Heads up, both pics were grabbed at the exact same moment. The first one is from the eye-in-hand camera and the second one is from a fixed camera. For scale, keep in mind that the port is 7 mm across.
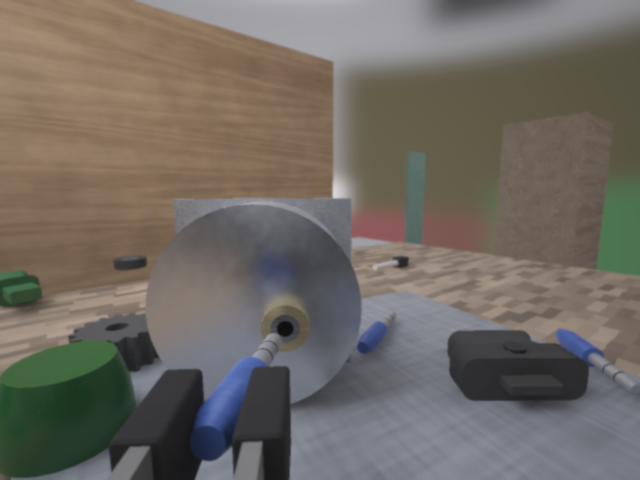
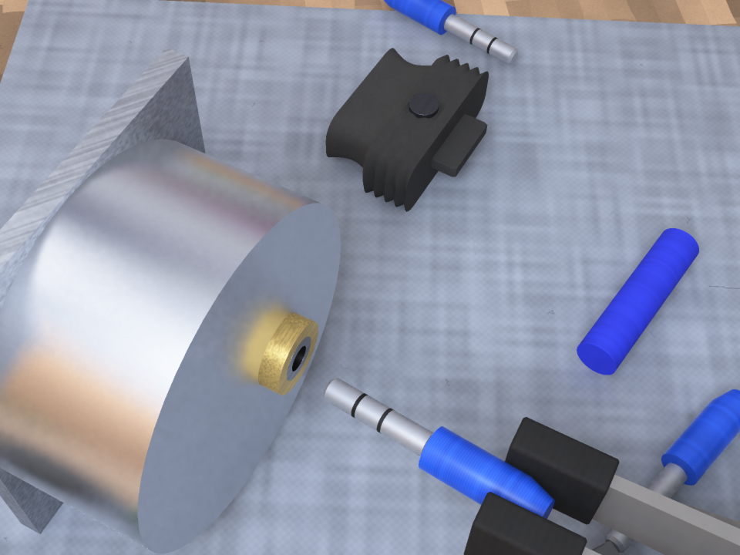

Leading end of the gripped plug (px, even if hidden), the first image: (274, 340)
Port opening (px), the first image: (285, 328)
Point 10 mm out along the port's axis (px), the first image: (283, 339)
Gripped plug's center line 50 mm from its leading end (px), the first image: (226, 414)
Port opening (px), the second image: (298, 358)
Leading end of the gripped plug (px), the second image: (328, 387)
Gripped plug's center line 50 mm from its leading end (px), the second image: (506, 491)
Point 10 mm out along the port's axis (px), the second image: (334, 375)
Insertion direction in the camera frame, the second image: [-0.89, -0.39, 0.24]
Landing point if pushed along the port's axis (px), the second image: (291, 369)
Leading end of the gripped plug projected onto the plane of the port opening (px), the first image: (276, 329)
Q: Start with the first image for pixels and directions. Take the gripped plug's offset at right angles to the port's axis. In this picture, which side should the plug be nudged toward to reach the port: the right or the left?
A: It should be nudged toward the right.
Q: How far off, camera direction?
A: 0.7 mm too far from the camera.
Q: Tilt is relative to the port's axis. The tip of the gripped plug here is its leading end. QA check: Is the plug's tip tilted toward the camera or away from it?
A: The tip is tilted 5° away from the camera.
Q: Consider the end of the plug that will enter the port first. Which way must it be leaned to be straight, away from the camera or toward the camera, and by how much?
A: Toward the camera, 5°
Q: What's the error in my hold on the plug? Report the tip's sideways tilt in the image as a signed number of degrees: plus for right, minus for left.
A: 9°
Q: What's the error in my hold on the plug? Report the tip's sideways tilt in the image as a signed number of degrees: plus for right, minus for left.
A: 9°
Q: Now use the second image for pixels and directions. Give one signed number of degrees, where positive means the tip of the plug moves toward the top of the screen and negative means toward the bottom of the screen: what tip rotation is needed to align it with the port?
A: -4
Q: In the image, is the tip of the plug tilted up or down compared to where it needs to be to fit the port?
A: up
